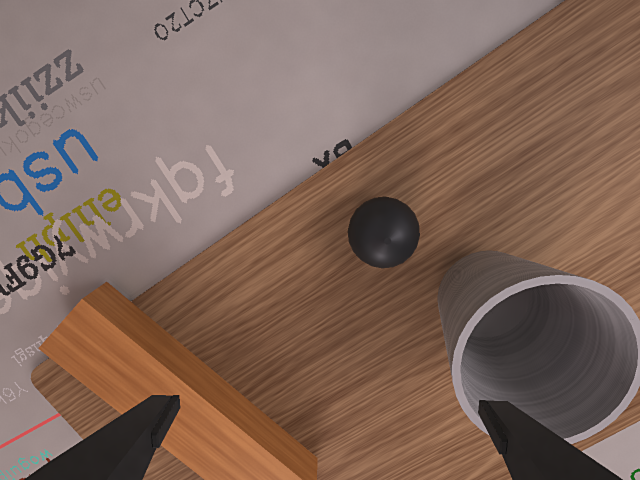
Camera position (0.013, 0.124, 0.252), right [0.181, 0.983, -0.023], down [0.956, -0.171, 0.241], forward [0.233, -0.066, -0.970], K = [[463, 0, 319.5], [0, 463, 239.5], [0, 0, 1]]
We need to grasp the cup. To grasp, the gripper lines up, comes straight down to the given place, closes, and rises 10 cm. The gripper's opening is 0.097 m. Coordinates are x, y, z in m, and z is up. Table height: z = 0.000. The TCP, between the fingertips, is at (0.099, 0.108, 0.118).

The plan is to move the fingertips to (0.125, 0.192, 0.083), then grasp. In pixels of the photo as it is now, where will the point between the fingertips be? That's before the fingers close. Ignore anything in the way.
(545, 377)

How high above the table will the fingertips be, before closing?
0.083 m

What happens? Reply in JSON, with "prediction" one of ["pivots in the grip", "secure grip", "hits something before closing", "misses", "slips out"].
{"prediction": "misses"}

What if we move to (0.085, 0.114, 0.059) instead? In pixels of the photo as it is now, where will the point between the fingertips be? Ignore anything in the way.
(335, 294)

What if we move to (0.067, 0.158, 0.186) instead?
(593, 425)
